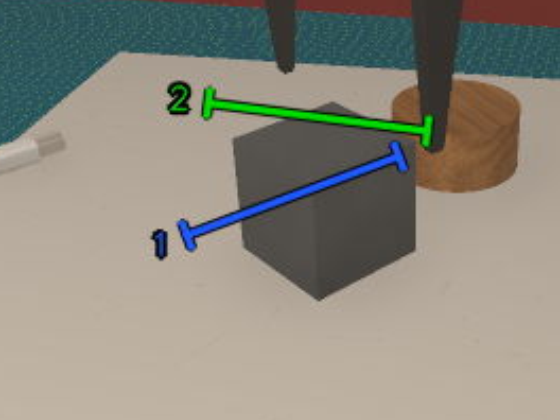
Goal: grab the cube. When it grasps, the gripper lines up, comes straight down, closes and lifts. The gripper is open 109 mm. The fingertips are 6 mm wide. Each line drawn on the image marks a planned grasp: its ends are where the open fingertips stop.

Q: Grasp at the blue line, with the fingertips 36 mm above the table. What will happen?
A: It's held firmly, and lifts cleanly.
